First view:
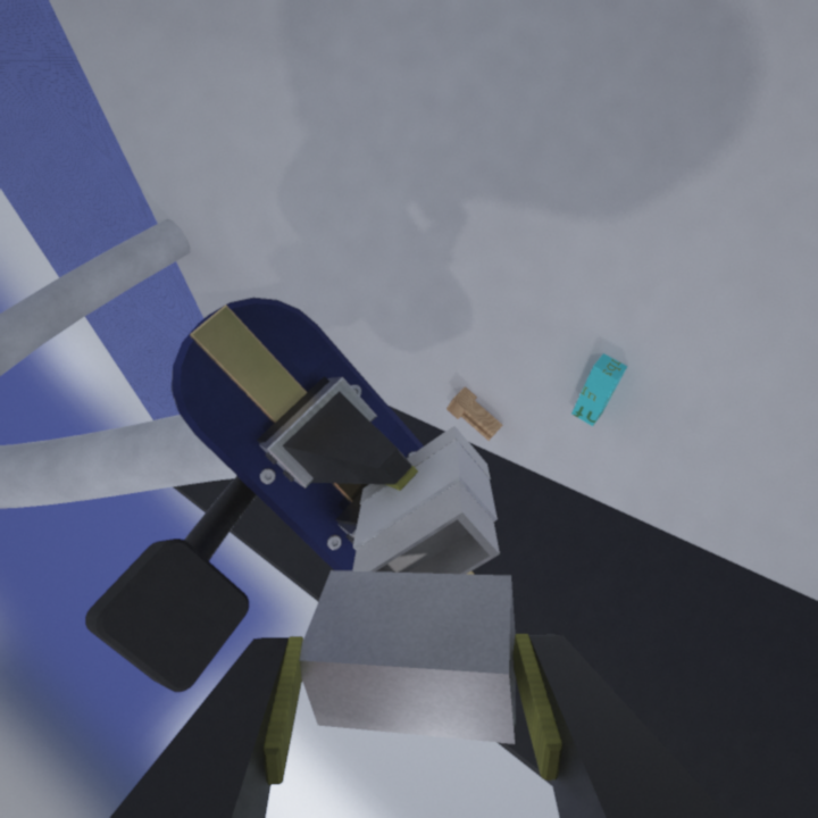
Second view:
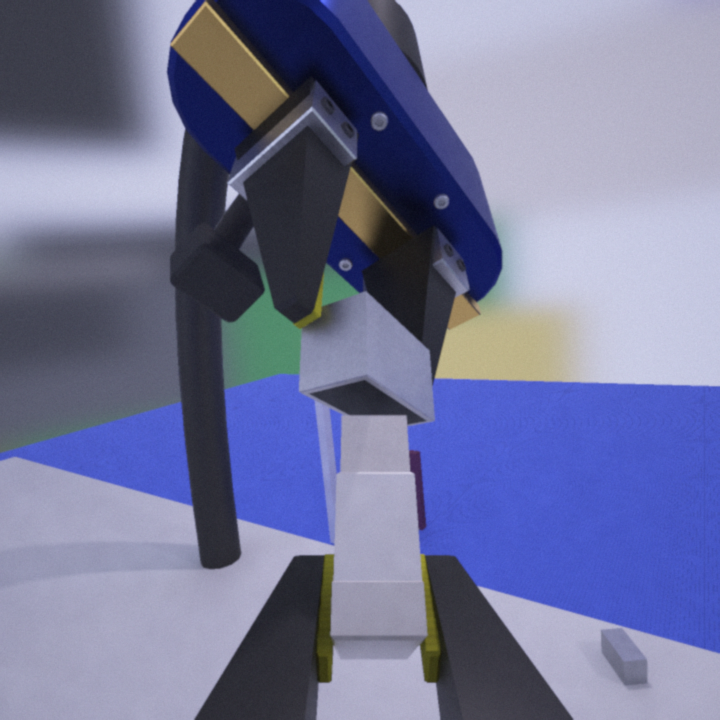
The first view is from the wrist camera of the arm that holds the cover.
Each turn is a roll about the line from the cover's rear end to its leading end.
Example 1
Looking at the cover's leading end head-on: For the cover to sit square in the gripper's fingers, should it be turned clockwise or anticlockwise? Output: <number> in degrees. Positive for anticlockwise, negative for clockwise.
9
